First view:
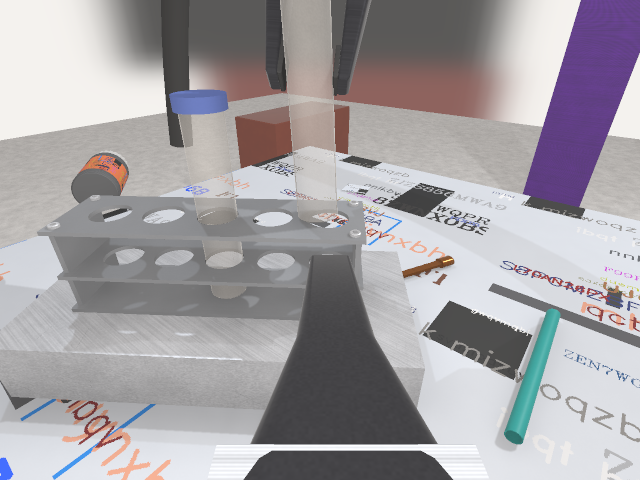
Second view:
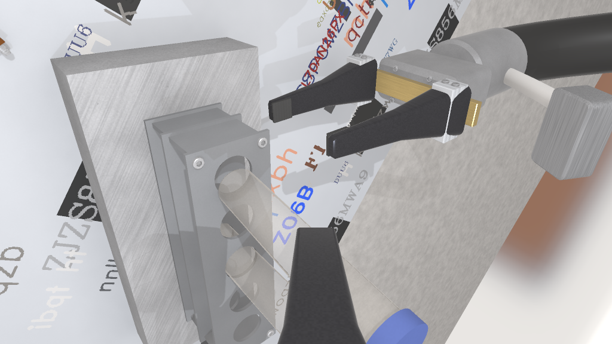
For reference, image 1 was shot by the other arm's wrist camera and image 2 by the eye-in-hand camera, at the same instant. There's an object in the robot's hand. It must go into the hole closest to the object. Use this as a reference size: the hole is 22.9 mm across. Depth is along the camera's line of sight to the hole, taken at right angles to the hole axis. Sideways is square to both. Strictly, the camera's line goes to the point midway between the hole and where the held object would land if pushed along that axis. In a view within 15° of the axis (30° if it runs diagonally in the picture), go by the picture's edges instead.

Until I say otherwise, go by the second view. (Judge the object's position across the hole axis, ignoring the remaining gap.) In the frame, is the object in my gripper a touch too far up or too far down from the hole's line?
down
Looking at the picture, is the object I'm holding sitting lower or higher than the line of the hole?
lower
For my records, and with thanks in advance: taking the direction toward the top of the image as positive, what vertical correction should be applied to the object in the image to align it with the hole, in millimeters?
+3.6 mm
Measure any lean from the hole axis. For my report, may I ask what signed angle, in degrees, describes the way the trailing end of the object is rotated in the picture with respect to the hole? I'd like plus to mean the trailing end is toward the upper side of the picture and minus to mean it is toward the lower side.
-4°
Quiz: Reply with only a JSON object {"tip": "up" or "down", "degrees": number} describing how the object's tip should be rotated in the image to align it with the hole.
{"tip": "down", "degrees": 4}
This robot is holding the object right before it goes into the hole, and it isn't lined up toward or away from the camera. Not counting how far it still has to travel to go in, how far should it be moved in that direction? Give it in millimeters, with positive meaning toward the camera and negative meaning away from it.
+4.7 mm
